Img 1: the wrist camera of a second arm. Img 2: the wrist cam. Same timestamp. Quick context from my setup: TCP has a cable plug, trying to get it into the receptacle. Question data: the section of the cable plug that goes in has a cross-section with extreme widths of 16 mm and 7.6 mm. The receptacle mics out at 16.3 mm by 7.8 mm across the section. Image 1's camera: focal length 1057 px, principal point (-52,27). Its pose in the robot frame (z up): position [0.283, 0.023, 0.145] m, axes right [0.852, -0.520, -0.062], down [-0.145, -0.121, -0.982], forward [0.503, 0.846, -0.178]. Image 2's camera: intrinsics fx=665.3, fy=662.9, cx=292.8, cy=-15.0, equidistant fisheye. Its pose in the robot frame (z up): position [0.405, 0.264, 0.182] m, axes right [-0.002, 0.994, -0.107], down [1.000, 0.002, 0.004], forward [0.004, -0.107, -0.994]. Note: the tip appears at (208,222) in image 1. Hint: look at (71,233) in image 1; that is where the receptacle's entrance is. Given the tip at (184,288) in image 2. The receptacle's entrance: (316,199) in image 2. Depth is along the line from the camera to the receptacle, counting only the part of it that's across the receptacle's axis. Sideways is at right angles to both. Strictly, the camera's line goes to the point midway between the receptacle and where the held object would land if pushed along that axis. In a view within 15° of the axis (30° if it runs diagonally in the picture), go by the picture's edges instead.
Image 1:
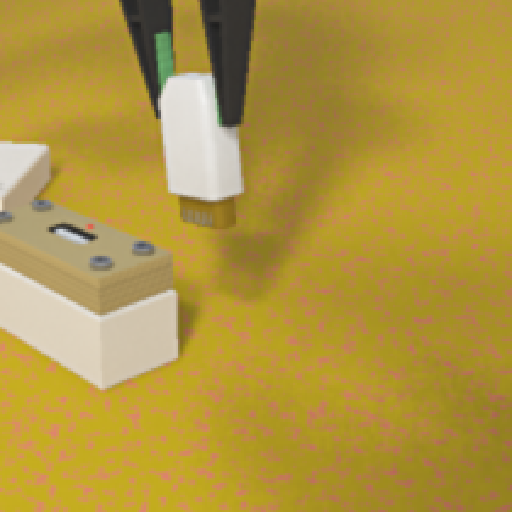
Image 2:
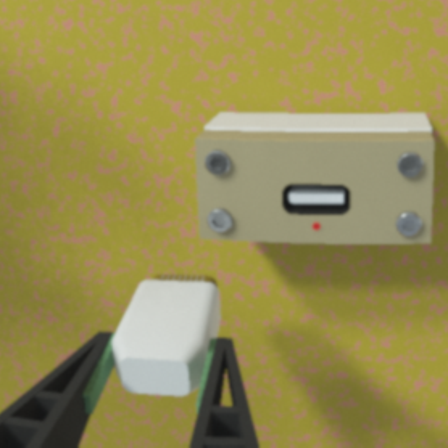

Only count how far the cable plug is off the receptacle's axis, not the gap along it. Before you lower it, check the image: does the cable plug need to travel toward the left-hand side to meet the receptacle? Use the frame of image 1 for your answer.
Yes
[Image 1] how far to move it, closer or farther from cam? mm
farther, 8.6 mm
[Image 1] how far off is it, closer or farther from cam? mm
closer, 8.6 mm
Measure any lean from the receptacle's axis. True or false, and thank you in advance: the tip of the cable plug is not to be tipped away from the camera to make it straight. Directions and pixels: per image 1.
False
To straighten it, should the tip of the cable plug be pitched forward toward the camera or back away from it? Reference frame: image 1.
The tip should be pitched back away from the camera.
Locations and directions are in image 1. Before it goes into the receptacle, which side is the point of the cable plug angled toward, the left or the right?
It's angled toward the right.
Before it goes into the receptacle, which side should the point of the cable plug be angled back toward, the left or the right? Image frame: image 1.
It should be angled back toward the left.
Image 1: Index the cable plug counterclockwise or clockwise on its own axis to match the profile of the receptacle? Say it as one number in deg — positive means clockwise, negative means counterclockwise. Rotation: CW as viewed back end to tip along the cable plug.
0.0
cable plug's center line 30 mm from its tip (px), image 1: (197,113)
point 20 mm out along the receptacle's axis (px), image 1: (69,166)
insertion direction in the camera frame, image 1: [0.06, 0.98, 0.18]
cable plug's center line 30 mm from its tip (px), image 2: (163,351)
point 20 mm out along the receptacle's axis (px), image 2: (309,230)
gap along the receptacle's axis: 6.6 mm
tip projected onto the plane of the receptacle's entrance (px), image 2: (191,277)
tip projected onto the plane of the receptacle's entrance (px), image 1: (209,245)
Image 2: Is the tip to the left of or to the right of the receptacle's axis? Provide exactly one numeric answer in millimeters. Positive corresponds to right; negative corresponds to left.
-19.8
